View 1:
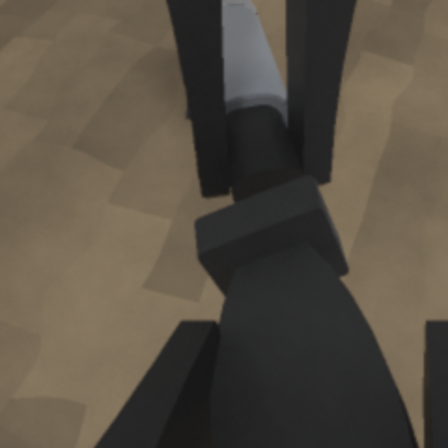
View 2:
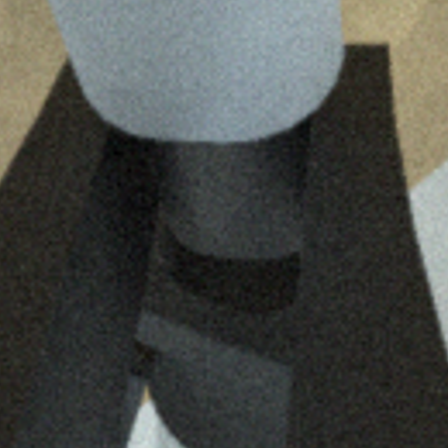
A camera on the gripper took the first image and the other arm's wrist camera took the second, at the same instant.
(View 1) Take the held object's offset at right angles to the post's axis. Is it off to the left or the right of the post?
left
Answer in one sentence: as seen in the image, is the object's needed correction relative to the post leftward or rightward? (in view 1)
Its needed correction is rightward.
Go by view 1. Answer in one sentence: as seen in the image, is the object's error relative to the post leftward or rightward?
Its error is leftward.
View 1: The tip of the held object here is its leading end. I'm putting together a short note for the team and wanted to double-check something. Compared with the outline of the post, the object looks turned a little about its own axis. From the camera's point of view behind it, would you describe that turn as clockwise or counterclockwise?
Counterclockwise
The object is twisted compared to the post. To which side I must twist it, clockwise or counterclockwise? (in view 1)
Clockwise
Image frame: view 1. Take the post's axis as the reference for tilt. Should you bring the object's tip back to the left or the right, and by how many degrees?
The left, 3°
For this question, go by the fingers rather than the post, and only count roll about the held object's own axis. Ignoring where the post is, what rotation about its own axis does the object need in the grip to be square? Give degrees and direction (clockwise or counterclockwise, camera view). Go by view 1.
12° clockwise
